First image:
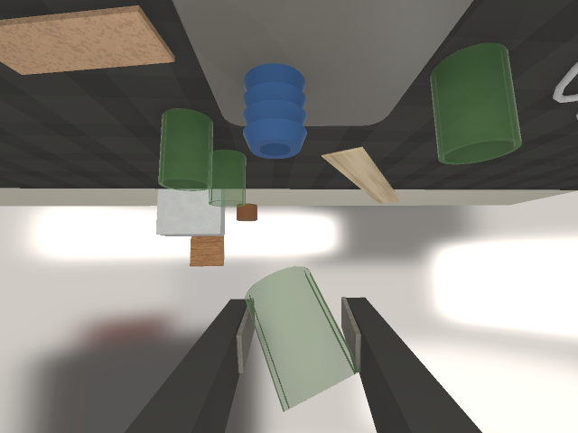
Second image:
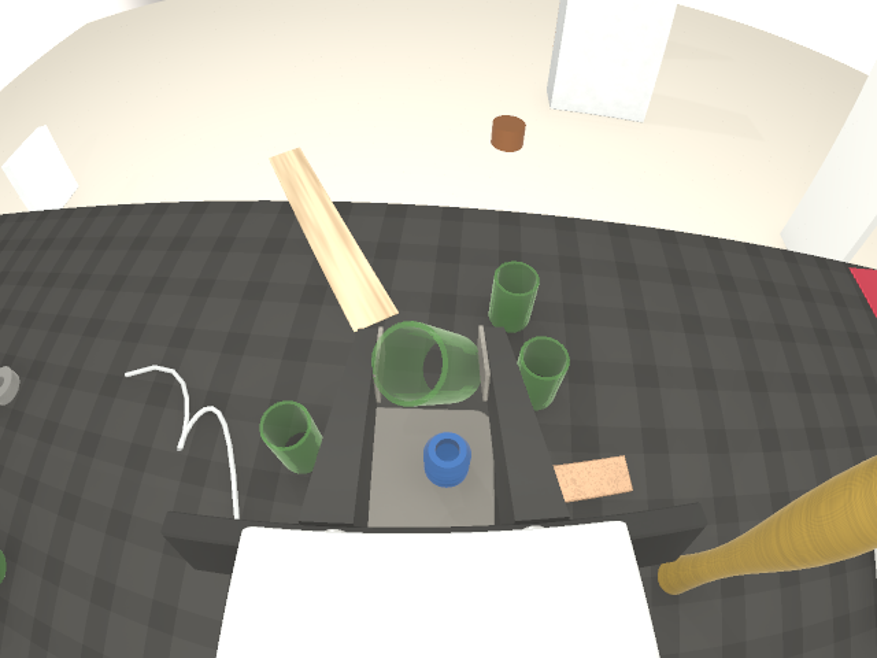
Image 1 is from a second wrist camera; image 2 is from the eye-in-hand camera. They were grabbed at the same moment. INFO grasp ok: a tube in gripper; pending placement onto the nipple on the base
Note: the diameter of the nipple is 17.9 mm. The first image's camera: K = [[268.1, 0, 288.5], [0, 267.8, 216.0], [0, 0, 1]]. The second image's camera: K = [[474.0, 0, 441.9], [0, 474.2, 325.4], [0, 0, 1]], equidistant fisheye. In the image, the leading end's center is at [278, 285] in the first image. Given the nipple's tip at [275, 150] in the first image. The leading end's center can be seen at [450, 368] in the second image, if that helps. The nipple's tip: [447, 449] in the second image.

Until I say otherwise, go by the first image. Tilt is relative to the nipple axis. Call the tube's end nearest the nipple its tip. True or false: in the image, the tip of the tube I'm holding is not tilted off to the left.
False
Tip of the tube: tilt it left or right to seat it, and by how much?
Right by 21°
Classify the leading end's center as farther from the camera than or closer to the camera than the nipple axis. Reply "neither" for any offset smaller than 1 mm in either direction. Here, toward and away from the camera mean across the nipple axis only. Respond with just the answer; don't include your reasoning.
Farther
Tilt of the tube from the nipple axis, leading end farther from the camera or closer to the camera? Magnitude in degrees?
28° farther
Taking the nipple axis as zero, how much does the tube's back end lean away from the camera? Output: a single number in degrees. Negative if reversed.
-28
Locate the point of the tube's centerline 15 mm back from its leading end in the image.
[298, 333]
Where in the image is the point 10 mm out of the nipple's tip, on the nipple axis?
[275, 184]
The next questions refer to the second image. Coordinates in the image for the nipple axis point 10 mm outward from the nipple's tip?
[448, 440]
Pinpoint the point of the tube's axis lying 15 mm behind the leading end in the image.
[431, 366]
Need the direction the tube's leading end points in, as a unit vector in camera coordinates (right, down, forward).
[0.37, 0.12, 0.92]
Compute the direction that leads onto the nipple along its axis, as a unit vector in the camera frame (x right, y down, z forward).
[-0.01, 0.57, 0.82]
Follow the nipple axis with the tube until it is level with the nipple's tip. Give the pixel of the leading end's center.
[447, 418]
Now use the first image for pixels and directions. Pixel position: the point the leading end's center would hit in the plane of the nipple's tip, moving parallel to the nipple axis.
[276, 164]
